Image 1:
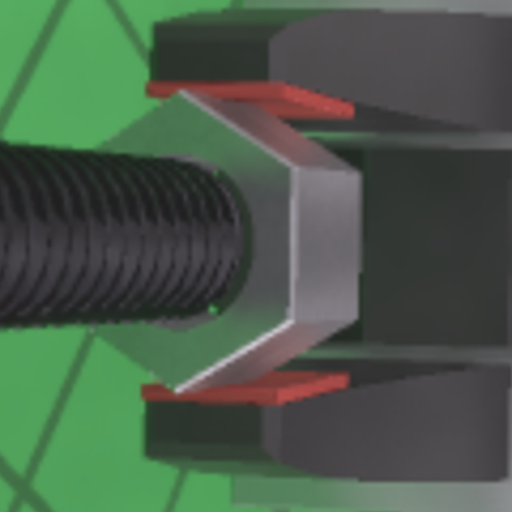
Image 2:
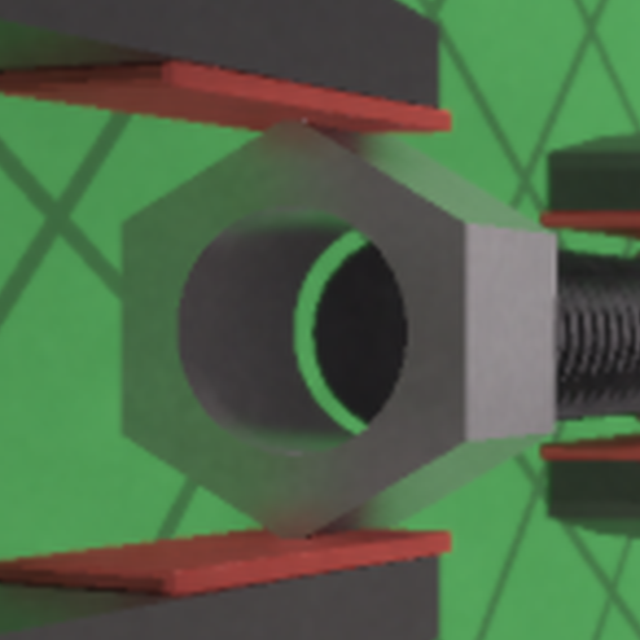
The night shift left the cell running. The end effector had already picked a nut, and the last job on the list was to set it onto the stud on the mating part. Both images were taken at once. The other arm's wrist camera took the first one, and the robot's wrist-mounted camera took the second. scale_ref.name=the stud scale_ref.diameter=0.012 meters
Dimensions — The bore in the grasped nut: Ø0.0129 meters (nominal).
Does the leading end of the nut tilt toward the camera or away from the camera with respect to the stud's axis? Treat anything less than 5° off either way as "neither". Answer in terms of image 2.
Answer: neither
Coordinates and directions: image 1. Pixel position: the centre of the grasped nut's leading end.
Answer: (176, 241)
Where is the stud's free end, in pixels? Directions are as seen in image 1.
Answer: (176, 239)
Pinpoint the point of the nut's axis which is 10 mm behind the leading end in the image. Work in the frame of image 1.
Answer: (248, 243)
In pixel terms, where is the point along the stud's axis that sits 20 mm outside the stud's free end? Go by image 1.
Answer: (310, 242)
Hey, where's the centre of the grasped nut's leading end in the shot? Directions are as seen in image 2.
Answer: (398, 331)
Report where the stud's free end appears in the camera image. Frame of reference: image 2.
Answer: (401, 334)
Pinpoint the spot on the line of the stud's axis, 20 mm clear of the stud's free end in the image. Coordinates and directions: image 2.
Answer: (166, 333)
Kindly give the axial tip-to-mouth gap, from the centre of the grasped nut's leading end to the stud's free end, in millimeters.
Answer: 0.2
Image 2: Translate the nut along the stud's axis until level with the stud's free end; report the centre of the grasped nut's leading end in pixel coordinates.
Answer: (400, 331)
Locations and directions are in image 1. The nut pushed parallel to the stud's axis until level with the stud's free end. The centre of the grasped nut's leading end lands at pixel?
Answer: (175, 241)
